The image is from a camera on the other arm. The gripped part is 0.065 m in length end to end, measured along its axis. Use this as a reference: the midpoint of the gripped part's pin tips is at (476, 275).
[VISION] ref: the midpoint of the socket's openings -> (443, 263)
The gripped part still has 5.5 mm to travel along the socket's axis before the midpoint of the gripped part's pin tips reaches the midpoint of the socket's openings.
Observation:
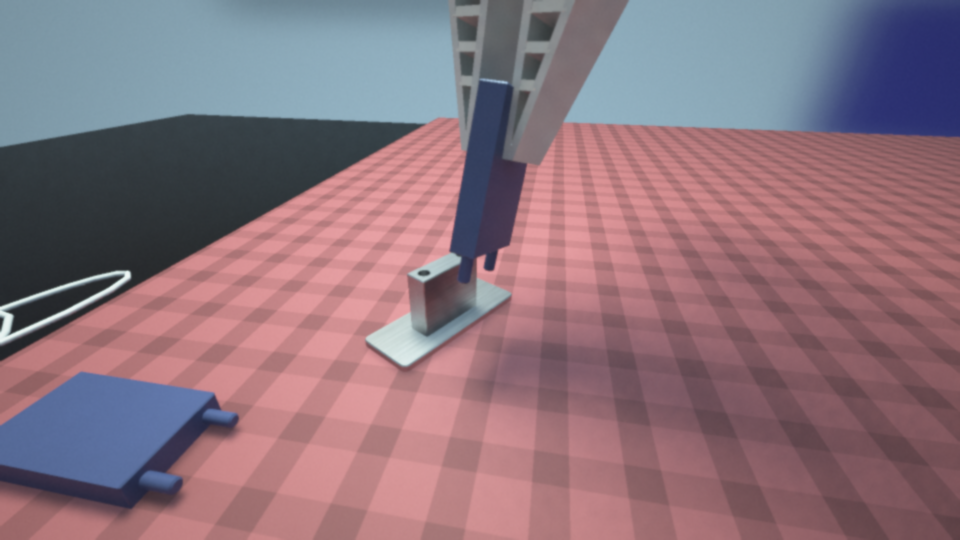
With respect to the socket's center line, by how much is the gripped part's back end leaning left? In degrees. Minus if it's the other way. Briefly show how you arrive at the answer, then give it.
Tip at (476, 275)
50 mm back along its center line: (503, 139)
If it were straight, that would be at (477, 139)
The difference has a component of 28.6 px right
At about 3.01 px/mm, that's 28.6 / 3.01 = 9.5 mm
Its back end leans asin(9.5 / 50) = 11° that way, so its tip points left
=> -11
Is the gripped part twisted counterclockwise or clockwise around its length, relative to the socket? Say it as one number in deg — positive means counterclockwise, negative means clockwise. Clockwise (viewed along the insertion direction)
14
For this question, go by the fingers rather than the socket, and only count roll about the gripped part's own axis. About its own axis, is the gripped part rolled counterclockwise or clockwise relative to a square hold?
counterclockwise
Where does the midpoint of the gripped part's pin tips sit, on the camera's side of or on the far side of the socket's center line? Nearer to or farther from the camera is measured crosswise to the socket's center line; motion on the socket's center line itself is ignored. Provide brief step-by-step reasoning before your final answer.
Tip at (476, 275), socket at (443, 263)
Gap along the axis ≈ 5.5 mm
Pushed straight in, it lands at (476, 287)
Its miss has a component of 25.2 px towards the camera
Scale that way ≈ 1.21 px/mm
Offset = 25.2 / 1.21 = 20.8 mm
=> camera's side
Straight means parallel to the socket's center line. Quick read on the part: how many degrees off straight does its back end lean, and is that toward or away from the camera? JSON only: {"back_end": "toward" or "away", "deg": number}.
{"back_end": "away", "deg": 12}
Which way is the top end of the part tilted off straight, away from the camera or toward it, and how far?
Away from the camera, 12 degrees
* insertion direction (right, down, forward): [-0.01, 0.88, 0.48]
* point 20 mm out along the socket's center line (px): (441, 219)
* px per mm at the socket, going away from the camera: 1.1
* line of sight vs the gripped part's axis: 73 deg
